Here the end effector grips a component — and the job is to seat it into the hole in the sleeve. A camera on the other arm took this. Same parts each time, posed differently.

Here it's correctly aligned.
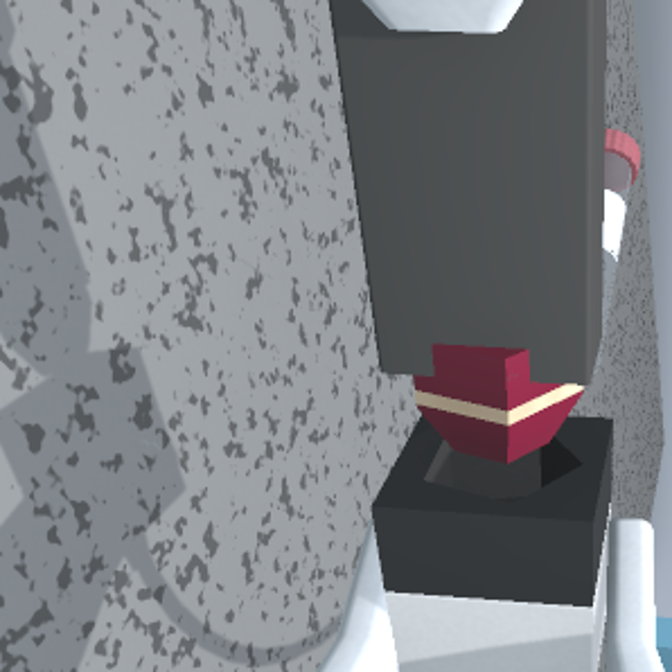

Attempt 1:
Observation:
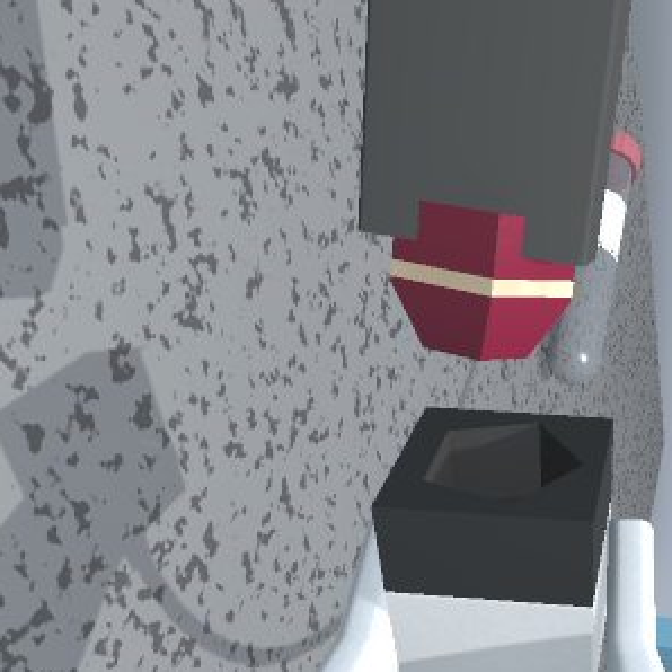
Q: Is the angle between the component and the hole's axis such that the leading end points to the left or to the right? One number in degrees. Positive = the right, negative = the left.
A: -9.2
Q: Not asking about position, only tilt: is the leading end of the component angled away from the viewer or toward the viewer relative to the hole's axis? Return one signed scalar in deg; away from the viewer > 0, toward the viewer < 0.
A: -13.1
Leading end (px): x=474, y=349
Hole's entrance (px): x=501, y=458

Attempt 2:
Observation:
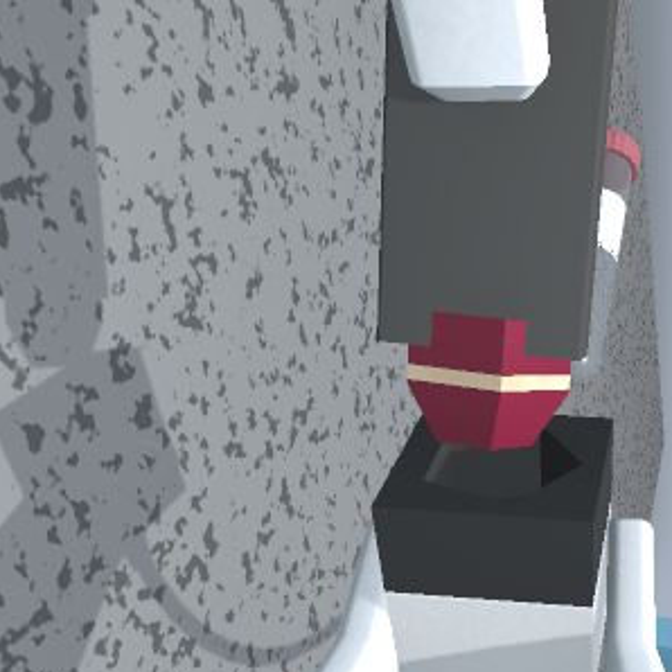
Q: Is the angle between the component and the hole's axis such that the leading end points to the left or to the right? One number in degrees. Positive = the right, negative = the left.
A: -7.2
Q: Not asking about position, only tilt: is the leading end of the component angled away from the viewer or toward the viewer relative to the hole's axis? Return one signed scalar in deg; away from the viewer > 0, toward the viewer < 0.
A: -20.2
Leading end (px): x=482, y=441
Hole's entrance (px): x=501, y=458

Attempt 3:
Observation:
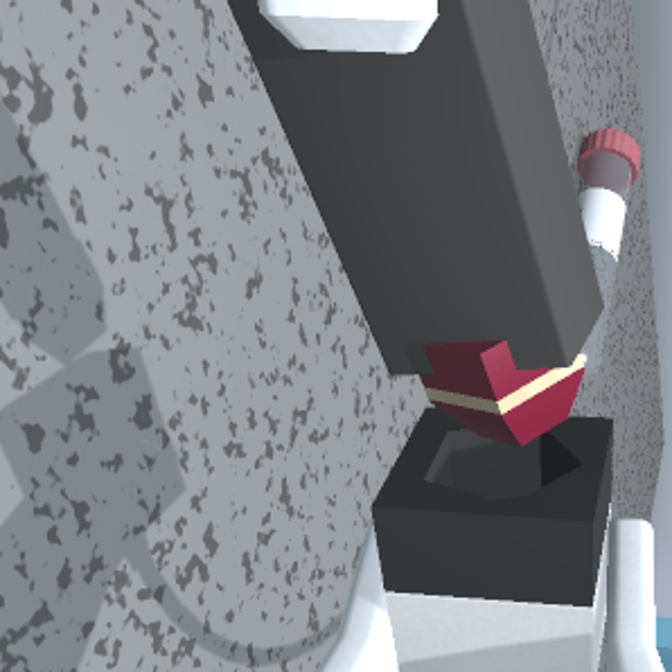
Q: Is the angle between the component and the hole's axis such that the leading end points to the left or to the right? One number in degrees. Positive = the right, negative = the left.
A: 14.2
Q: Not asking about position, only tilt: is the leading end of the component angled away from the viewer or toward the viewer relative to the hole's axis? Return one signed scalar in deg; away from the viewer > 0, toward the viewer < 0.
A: 3.2
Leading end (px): x=523, y=419
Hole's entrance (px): x=501, y=458

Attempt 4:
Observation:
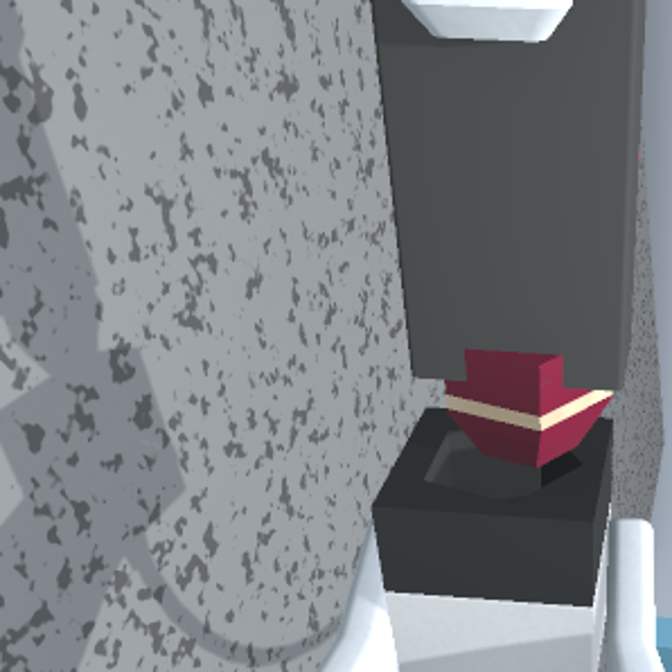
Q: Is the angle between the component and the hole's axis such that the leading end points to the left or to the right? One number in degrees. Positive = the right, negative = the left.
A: -0.5
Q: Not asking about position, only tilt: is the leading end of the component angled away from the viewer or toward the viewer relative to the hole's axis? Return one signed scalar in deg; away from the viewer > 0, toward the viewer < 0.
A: 0.7
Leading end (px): x=528, y=442
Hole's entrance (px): x=501, y=458

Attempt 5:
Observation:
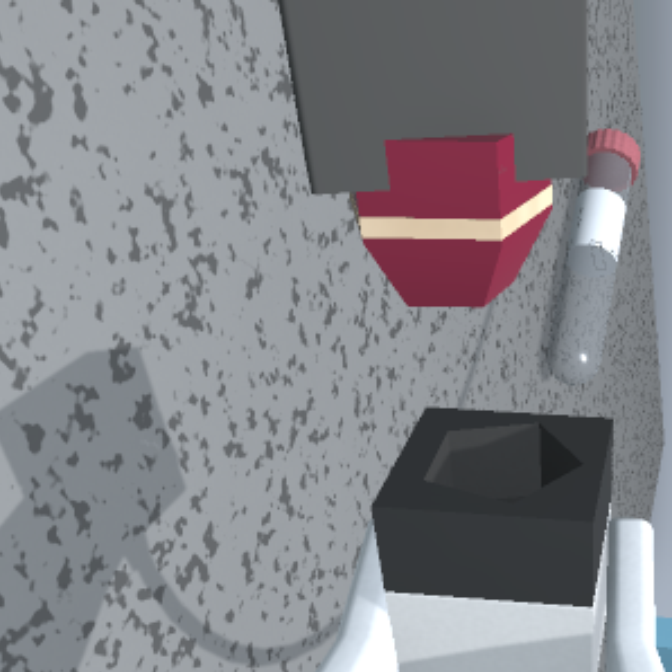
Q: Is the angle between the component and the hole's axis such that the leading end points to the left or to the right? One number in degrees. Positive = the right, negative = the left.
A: 0.1
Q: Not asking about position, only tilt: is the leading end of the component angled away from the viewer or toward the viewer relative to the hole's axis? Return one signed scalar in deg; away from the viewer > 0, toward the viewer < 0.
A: -0.1
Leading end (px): x=452, y=287
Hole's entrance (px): x=501, y=458

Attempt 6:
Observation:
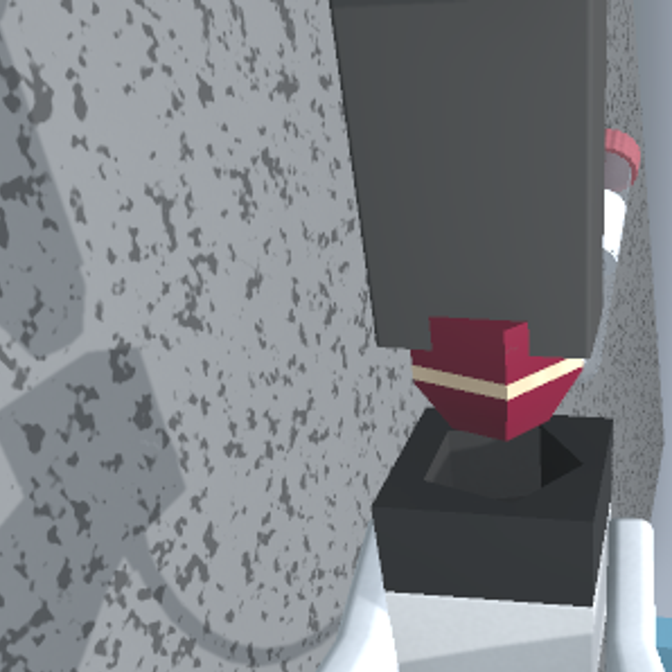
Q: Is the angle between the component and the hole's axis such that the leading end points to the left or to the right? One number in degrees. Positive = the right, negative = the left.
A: 0.0
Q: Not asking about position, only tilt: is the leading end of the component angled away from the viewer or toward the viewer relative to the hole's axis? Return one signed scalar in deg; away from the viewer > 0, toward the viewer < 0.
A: -0.1
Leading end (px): x=499, y=416
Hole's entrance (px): x=501, y=458

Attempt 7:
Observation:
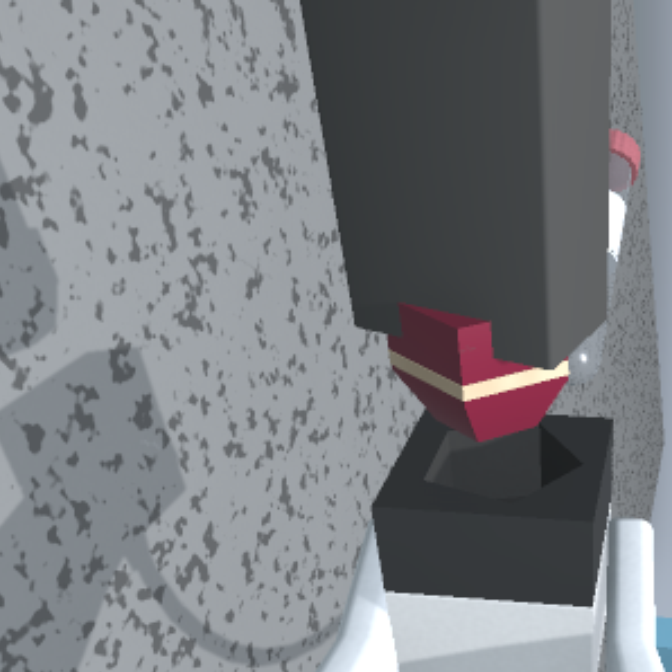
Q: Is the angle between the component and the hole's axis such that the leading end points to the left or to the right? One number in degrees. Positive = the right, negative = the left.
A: 0.6
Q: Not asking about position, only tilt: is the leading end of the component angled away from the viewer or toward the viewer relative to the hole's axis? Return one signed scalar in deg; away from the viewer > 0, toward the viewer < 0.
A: 2.1
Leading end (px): x=489, y=414
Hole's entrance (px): x=501, y=458
